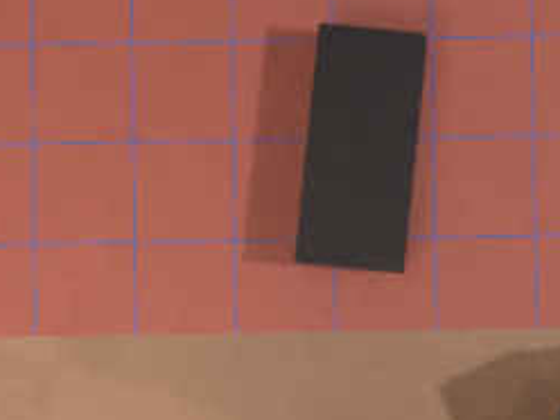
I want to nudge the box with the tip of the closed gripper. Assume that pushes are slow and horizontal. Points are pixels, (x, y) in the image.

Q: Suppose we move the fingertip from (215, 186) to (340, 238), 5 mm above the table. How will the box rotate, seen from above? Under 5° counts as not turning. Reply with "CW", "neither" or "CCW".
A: CCW
